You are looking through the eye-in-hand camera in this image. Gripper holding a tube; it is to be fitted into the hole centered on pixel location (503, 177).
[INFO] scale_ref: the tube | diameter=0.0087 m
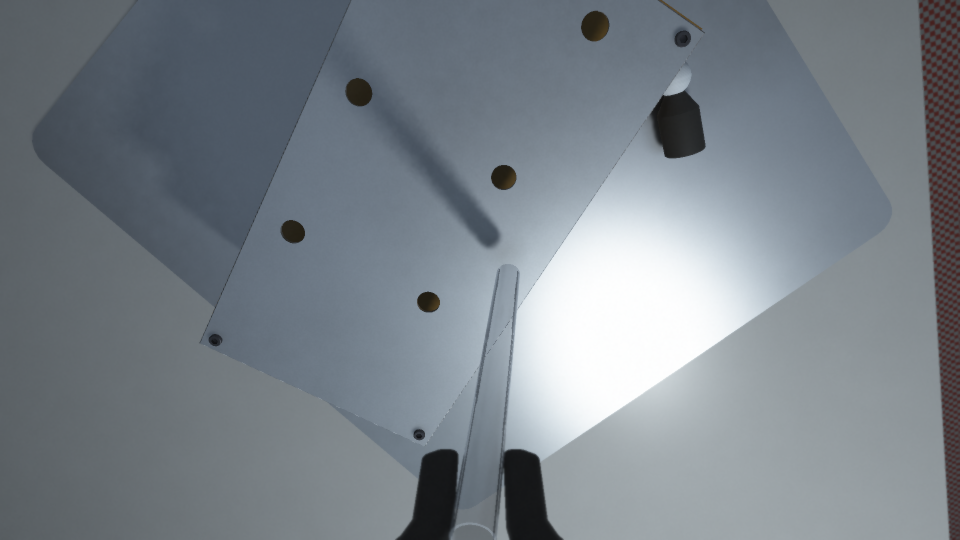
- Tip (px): (508, 274)
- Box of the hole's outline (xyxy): [491, 164, 516, 189]
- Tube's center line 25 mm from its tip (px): (503, 308)
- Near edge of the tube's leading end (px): (506, 263)
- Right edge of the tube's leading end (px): (519, 273)
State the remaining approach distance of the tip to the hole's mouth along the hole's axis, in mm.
Unclear when looking along the axis: roughly 0 to 20 mm. A side view would settle it.
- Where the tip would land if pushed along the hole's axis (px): (506, 262)
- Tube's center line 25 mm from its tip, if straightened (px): (511, 304)
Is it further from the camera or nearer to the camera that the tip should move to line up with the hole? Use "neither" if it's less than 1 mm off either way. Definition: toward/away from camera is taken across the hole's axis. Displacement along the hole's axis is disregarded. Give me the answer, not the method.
Nearer
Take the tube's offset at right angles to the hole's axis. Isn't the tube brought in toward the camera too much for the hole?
No
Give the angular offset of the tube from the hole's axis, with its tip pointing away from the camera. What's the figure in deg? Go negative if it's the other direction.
-3
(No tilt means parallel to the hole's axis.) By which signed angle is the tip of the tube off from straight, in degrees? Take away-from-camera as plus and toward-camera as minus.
-3°
